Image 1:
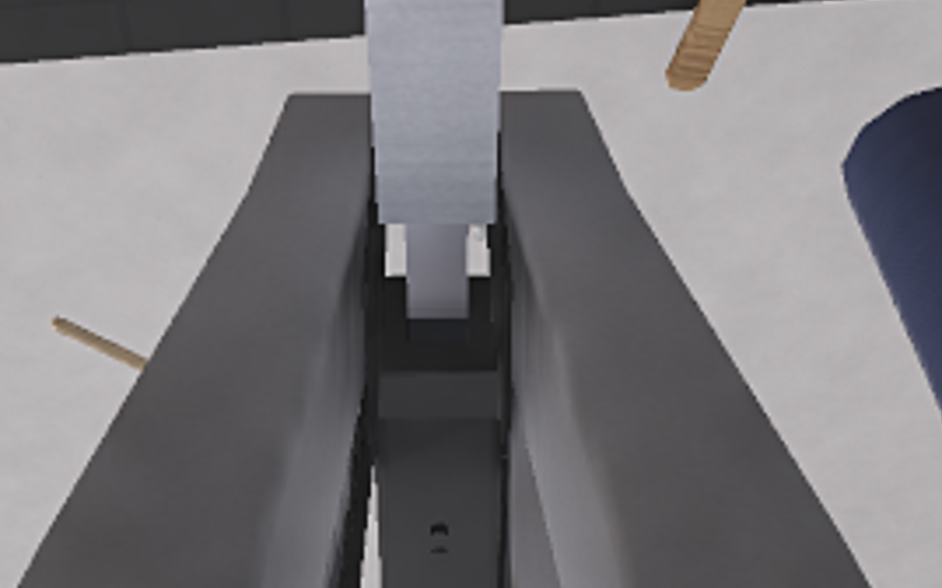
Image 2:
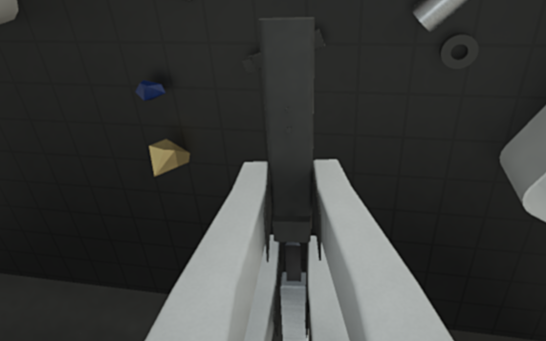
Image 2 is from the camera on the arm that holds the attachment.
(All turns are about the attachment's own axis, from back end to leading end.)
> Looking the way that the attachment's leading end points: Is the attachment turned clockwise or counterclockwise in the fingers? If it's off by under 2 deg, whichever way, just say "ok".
Clockwise
